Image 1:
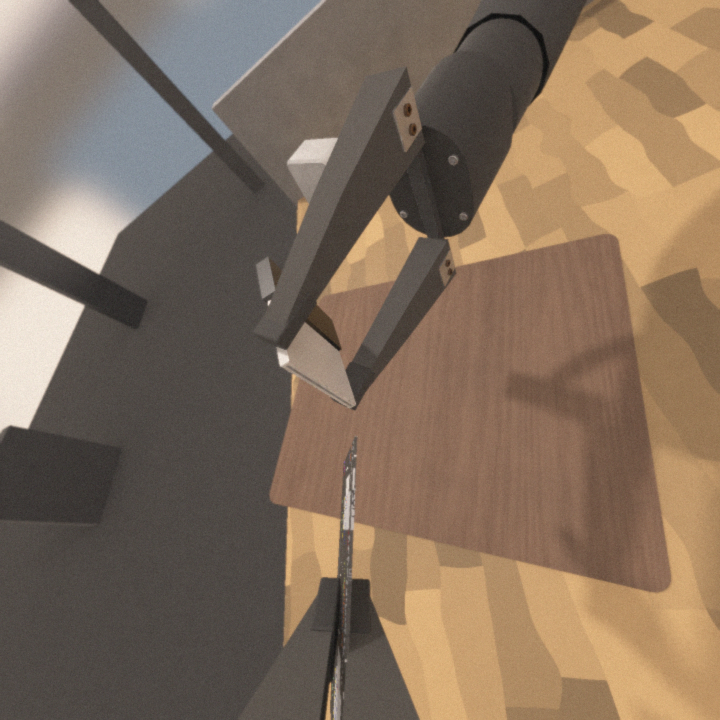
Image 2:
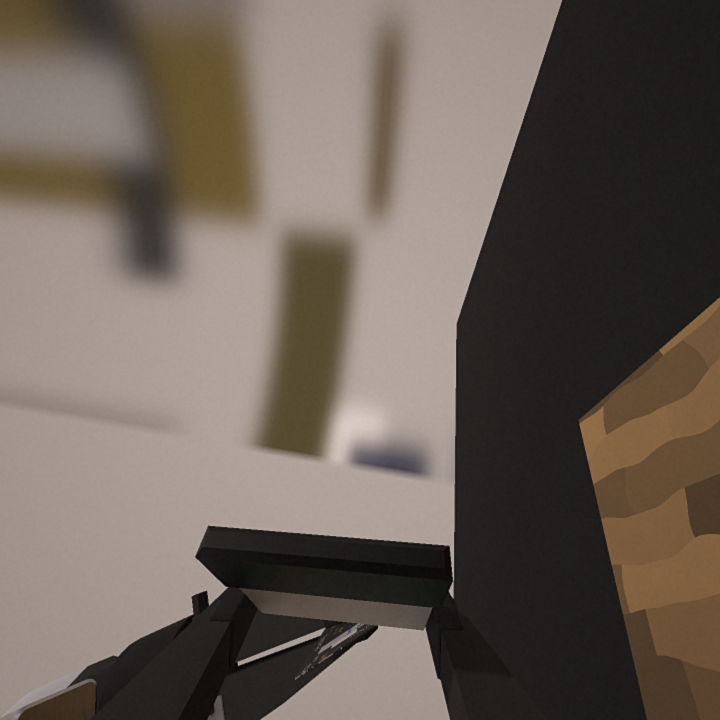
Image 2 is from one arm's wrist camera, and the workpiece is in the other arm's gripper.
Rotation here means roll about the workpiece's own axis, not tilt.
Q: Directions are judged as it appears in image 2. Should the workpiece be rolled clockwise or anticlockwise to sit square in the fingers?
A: clockwise
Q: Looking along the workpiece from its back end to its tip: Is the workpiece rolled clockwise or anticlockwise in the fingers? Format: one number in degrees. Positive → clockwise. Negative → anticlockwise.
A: +7
